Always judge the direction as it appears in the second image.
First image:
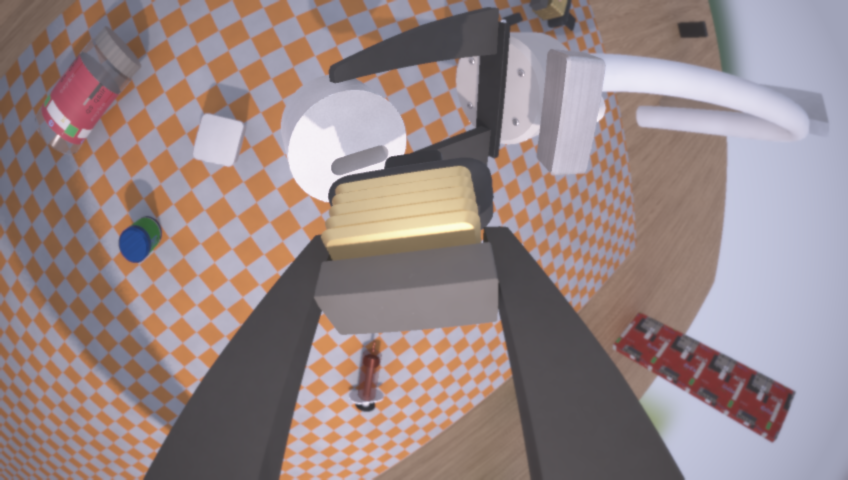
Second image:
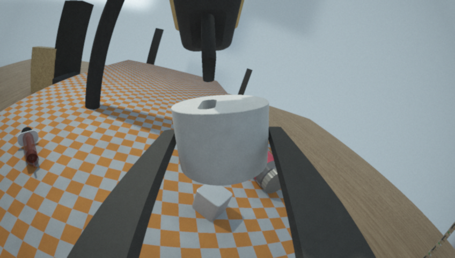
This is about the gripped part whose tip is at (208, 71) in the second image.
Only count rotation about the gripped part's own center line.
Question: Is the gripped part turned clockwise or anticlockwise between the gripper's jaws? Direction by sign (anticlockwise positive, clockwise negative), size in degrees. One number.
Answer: -7
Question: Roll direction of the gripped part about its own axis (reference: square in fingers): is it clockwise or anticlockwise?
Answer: clockwise
